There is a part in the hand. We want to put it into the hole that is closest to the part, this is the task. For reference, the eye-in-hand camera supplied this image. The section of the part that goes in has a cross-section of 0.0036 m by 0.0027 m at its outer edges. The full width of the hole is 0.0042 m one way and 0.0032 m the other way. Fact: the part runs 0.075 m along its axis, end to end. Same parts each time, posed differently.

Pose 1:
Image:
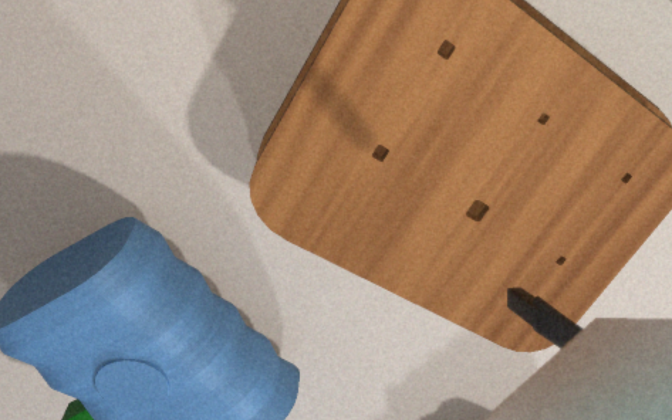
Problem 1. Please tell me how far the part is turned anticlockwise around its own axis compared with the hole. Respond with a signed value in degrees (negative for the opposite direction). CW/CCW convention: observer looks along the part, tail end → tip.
31
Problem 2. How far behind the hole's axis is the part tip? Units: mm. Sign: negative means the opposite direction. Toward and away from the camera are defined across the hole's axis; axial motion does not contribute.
2
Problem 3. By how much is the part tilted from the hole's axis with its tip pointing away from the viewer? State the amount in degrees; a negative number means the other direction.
15
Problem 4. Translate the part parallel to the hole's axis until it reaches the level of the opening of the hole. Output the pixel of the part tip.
(495,217)

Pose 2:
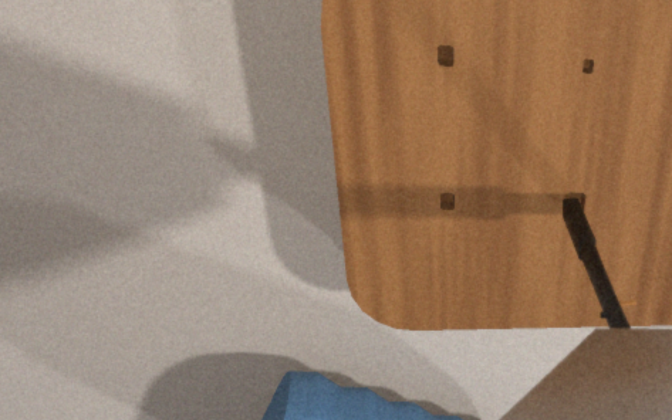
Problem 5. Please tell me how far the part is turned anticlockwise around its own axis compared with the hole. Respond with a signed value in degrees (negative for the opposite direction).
5
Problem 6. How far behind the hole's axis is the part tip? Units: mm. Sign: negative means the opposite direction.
0
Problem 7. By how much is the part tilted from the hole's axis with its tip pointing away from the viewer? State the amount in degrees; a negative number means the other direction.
0
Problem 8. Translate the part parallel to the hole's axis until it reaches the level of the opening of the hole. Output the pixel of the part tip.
(569,204)

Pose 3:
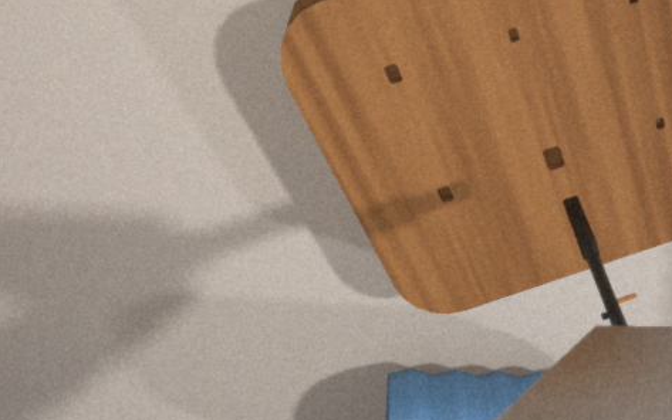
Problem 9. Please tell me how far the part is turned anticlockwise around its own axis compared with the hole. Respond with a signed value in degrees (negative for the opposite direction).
0
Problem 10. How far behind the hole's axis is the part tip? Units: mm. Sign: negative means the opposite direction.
0
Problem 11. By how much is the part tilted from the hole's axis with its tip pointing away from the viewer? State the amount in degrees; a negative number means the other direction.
0
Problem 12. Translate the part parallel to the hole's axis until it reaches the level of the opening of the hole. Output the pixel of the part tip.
(553,158)

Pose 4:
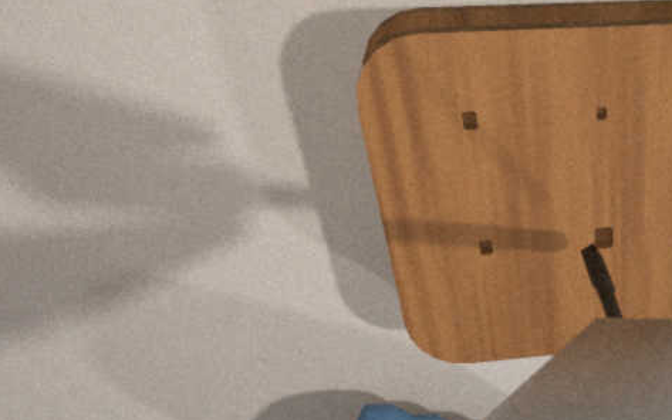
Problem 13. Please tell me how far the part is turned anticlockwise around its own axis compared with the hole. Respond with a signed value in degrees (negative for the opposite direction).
30
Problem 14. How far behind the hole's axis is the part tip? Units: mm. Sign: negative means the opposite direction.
-1
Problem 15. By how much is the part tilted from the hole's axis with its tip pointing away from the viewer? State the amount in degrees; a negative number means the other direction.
9
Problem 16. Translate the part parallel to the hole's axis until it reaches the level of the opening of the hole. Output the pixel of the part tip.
(587,239)

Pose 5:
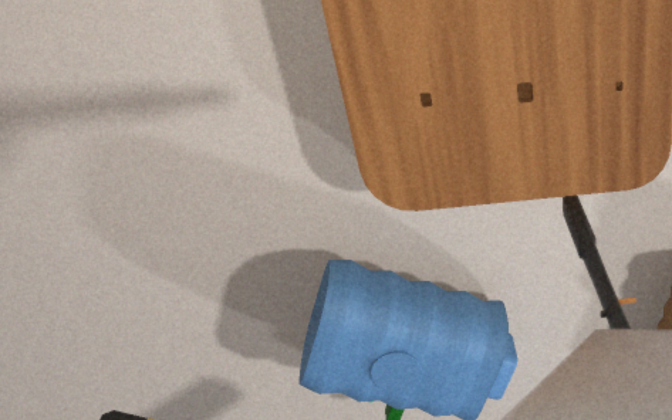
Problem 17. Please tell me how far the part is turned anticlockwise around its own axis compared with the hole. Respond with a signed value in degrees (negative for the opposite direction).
0
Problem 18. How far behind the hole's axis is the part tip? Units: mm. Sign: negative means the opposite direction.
0
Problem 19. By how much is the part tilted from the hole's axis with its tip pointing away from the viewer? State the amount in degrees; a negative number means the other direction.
0
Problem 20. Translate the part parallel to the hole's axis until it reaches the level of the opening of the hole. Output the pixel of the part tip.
(525,92)
